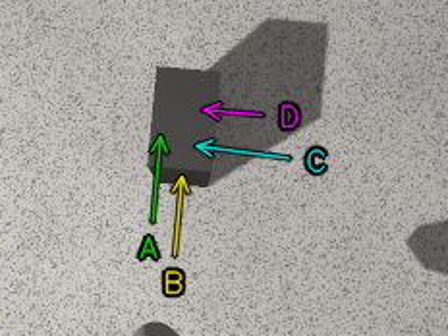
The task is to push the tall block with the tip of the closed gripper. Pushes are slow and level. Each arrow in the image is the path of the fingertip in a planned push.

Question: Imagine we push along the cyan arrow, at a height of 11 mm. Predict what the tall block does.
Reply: It slides along with almost no turn.
